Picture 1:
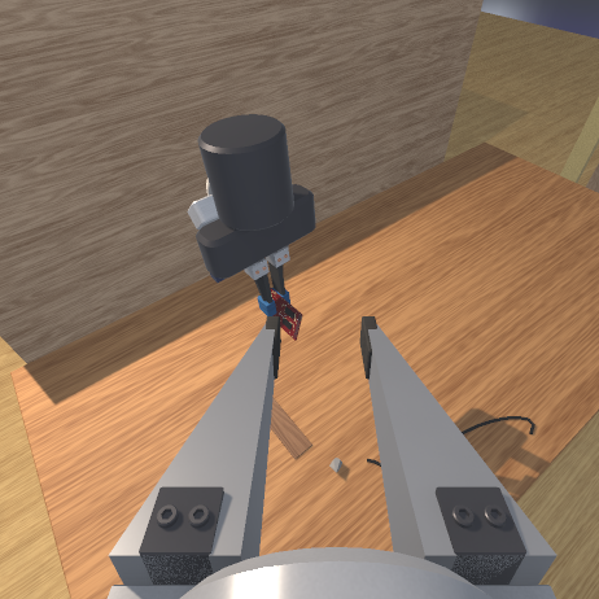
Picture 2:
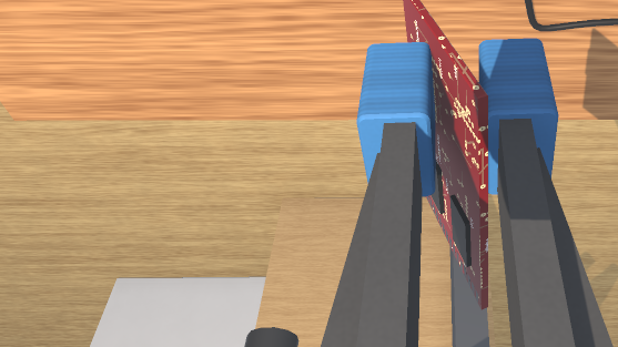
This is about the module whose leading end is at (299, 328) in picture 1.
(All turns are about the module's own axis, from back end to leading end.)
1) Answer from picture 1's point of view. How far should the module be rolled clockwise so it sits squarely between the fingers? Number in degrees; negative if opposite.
-22
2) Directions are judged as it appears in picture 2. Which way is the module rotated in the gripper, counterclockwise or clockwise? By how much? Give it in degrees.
Counterclockwise, 22°
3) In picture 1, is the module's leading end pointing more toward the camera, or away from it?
Toward
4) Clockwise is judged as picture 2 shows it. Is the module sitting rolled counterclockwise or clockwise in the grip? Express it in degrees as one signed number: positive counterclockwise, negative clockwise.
+22
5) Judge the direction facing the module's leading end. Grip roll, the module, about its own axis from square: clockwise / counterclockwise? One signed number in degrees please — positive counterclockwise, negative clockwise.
-22
